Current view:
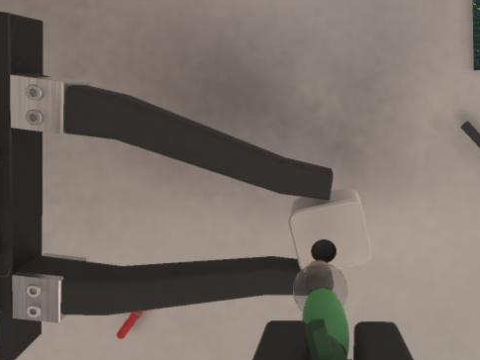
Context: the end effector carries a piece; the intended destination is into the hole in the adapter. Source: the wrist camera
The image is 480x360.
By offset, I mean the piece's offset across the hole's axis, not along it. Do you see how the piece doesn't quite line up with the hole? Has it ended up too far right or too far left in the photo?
It's ended up too far left.

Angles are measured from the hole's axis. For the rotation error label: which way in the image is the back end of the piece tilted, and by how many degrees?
Right, 3.1°

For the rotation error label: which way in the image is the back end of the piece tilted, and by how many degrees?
Right, 3.1°

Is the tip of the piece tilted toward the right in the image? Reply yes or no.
no
